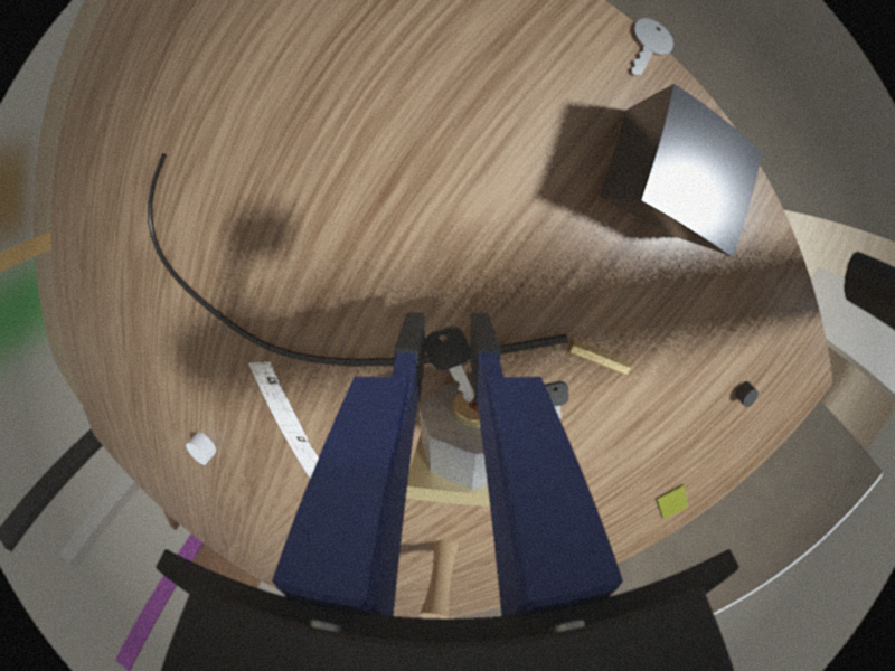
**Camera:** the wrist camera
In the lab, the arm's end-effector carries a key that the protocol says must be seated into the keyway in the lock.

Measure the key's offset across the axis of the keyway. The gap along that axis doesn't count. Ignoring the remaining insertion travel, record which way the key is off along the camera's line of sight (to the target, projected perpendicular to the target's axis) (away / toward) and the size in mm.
Toward, 7.4 mm
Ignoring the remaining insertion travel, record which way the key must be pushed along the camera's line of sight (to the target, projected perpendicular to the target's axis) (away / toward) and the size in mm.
Away, 7.4 mm
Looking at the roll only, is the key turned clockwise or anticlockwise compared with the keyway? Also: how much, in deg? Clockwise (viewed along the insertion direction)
Can't tell exactly from this view: probably between 11° clockwise and 27° anticlockwise. A closer look or another angle would help.
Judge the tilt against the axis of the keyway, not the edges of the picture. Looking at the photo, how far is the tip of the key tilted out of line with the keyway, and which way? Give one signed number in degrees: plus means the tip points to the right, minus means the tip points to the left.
22°
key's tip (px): (470, 400)
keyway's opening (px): (479, 404)
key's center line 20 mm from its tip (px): (456, 368)
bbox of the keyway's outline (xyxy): [473, 402, 486, 406]
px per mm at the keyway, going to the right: 1.8
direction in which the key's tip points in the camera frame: [0.37, 0.85, 0.37]
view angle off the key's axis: 56°
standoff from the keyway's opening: 8.0 mm
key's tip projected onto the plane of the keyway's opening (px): (469, 412)
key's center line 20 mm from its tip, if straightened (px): (471, 366)
